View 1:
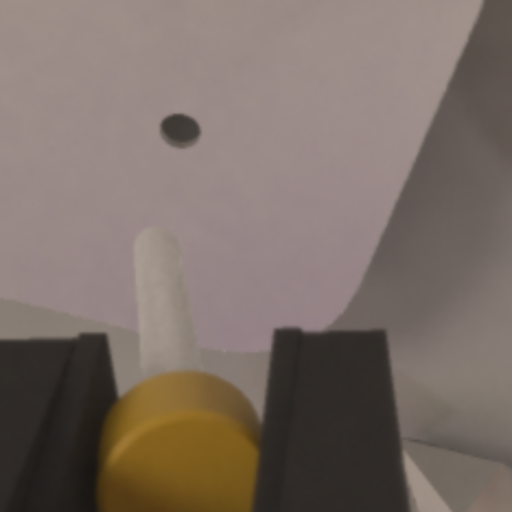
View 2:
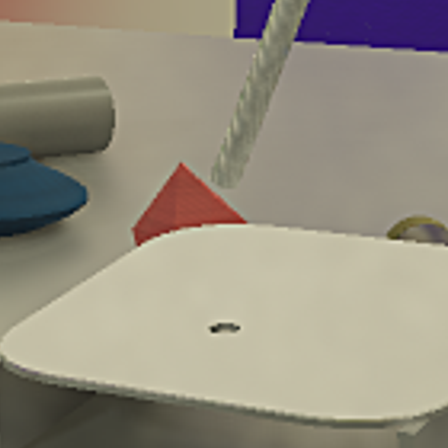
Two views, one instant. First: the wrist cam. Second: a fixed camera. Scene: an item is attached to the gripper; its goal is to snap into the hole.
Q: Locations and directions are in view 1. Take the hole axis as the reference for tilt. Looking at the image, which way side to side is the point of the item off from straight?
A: Left
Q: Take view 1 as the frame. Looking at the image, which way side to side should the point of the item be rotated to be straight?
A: Right
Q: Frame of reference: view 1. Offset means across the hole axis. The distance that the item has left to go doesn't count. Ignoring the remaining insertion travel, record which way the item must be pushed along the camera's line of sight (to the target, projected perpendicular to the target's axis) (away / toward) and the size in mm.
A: Away, 1.3 mm
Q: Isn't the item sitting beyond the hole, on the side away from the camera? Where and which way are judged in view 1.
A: No
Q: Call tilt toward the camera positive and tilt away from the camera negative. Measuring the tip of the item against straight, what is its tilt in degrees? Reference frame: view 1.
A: -23.4°
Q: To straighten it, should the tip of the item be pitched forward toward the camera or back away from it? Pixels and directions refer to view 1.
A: The tip should be pitched forward toward the camera.
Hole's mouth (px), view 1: (180, 131)
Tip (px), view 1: (156, 247)
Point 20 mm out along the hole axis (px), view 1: (161, 212)
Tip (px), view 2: (224, 180)
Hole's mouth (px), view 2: (224, 328)
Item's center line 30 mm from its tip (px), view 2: (277, 40)
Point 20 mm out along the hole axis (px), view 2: (220, 226)
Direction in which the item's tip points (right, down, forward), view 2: [-0.20, 0.80, 0.57]
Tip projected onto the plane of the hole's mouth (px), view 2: (229, 330)
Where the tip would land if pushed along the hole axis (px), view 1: (184, 124)
